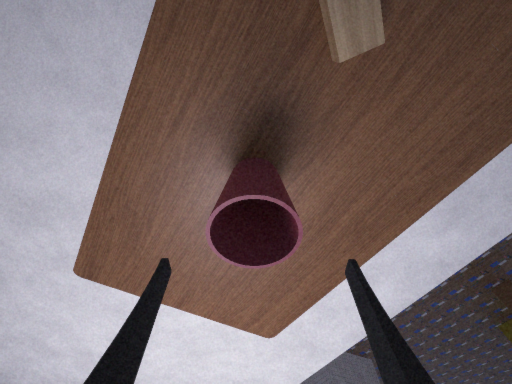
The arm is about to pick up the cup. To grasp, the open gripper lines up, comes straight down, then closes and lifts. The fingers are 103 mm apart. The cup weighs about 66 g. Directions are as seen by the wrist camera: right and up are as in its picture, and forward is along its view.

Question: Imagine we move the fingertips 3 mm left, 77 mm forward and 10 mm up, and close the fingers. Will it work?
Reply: Yes.

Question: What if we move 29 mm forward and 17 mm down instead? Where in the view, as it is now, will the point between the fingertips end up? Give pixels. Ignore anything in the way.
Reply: (258, 275)

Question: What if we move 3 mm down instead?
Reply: (258, 269)
